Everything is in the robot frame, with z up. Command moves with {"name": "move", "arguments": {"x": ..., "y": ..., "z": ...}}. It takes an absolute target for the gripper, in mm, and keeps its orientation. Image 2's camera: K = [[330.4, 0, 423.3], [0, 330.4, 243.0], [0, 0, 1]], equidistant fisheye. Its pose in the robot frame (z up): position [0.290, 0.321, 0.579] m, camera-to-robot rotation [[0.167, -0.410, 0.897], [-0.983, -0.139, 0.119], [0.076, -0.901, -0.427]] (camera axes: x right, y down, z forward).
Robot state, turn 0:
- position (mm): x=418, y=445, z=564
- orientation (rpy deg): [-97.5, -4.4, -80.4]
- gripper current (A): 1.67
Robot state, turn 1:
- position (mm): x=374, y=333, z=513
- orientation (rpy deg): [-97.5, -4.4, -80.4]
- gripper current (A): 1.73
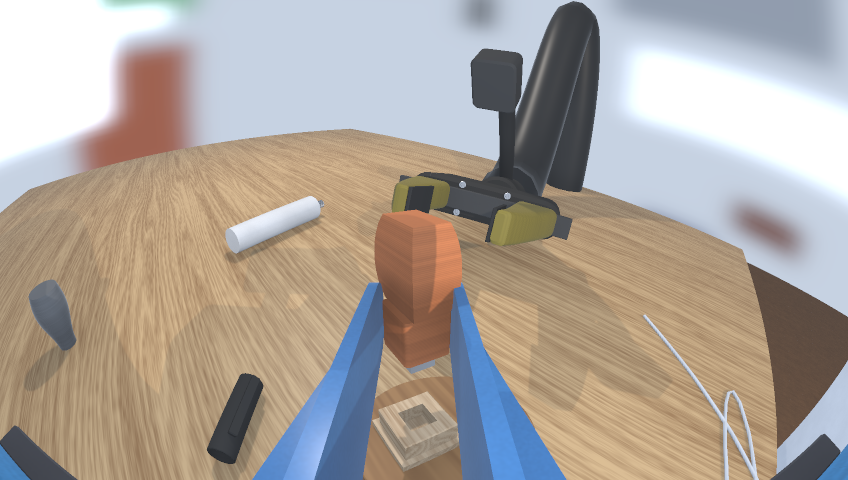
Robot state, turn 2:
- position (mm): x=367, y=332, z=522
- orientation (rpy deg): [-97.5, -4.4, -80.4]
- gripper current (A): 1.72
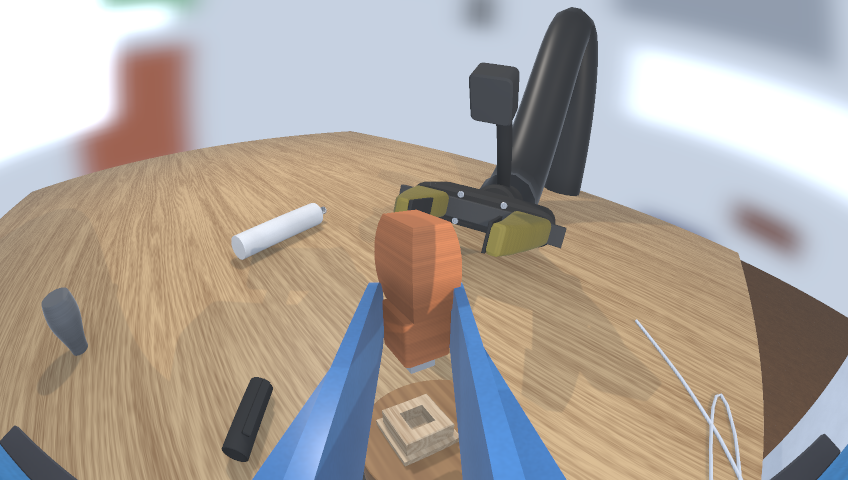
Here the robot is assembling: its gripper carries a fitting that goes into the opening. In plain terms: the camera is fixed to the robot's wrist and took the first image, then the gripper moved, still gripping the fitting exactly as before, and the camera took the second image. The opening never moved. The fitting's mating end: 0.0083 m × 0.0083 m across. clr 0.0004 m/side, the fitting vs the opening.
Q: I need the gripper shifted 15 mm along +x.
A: {"name": "move", "arguments": {"x": 382, "y": 332, "z": 522}}
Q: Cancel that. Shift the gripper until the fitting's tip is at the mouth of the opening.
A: {"name": "move", "arguments": {"x": 364, "y": 330, "z": 497}}
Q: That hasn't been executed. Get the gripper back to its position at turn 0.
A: {"name": "move", "arguments": {"x": 418, "y": 445, "z": 564}}
